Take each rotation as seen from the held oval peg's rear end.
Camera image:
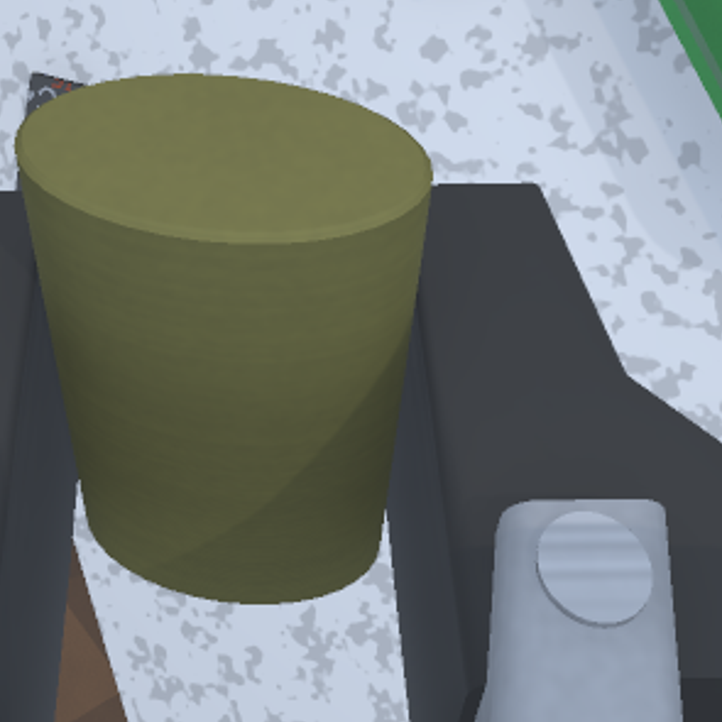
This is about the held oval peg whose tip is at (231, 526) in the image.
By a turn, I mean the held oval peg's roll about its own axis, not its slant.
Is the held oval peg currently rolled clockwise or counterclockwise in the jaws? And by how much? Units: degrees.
clockwise, 9°
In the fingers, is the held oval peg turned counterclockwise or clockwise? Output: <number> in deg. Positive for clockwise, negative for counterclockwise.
9
